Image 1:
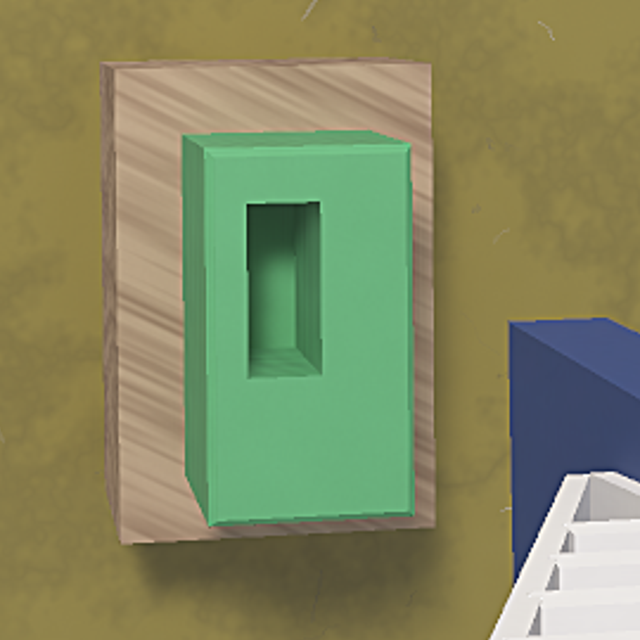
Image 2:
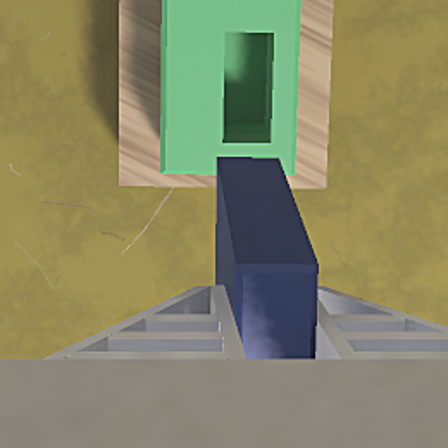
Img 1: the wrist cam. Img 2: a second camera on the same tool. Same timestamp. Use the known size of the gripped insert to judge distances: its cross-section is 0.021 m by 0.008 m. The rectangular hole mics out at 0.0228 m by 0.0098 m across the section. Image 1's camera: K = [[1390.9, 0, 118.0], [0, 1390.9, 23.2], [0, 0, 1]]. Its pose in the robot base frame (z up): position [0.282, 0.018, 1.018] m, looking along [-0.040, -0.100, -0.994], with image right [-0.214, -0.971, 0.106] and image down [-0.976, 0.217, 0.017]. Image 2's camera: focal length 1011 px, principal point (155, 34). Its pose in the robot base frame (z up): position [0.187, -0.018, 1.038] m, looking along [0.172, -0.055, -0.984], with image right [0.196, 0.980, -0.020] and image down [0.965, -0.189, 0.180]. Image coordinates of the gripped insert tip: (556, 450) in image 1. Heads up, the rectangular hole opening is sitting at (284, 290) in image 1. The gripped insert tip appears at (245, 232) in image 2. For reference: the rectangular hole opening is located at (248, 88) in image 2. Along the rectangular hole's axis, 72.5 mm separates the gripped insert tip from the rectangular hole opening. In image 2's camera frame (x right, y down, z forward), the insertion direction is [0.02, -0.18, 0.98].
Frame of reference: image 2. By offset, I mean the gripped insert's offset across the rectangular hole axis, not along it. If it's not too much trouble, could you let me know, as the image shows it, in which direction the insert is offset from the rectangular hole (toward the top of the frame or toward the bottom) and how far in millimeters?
Toward the bottom of the frame, 2.2 mm

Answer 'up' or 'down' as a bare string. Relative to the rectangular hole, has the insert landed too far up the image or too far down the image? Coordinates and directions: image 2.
down
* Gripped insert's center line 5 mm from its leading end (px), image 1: (583, 471)
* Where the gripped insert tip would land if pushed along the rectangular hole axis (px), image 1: (324, 271)
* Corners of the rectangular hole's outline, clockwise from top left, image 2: (224, 32), (274, 32), (271, 143), (222, 142)
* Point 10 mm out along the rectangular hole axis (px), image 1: (302, 306)
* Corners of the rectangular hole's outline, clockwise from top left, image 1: (246, 203), (320, 201), (322, 375), (248, 378)

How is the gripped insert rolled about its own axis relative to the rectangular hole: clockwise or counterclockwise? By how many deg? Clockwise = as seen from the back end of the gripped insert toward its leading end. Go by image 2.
0 deg
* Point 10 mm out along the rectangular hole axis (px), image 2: (251, 100)
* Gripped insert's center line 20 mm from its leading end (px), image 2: (261, 301)
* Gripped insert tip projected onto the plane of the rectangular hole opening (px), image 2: (221, 98)

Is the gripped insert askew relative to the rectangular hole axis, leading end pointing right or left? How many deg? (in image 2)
1 deg left
